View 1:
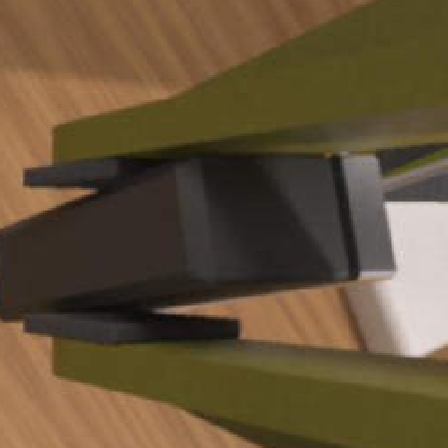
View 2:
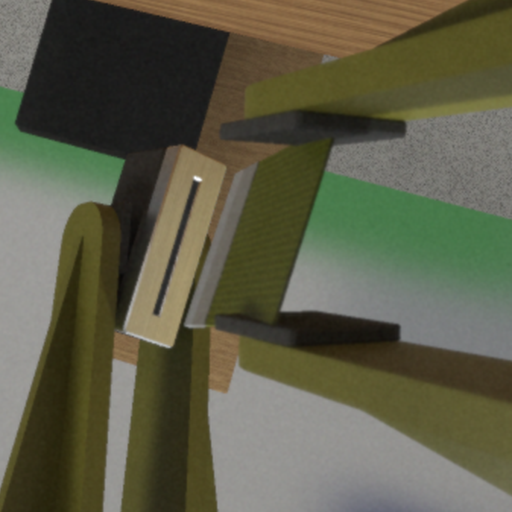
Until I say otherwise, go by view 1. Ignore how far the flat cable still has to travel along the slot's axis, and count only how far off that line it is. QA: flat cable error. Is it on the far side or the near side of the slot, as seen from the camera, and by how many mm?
Near side, 0.6 mm

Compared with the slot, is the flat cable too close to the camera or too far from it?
Too close

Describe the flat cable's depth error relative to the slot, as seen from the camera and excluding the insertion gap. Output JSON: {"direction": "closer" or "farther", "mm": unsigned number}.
{"direction": "closer", "mm": 0.6}

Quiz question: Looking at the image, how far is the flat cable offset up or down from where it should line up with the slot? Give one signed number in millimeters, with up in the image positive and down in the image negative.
+7.1 mm

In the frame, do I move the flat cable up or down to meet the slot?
down

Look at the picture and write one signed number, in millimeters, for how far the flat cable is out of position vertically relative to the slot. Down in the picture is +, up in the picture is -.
-7.1 mm

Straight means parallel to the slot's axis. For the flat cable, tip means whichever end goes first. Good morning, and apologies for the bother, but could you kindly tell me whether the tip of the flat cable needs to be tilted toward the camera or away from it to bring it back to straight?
Away

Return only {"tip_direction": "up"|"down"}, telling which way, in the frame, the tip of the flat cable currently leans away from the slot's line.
{"tip_direction": "down"}

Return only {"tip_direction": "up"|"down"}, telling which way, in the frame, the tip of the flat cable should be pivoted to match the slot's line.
{"tip_direction": "up"}

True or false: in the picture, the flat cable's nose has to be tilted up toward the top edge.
True
